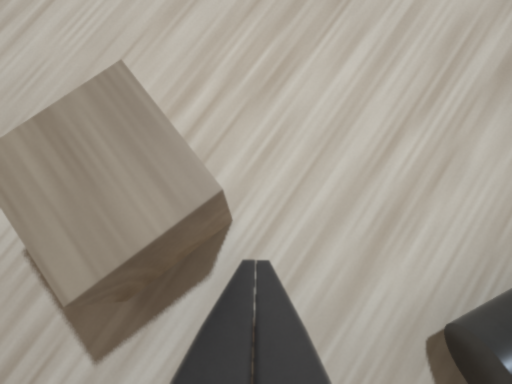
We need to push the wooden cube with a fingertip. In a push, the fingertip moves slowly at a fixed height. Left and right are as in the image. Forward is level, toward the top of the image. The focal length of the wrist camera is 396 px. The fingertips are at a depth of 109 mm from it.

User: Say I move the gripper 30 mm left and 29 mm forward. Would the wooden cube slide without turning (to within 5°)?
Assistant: No
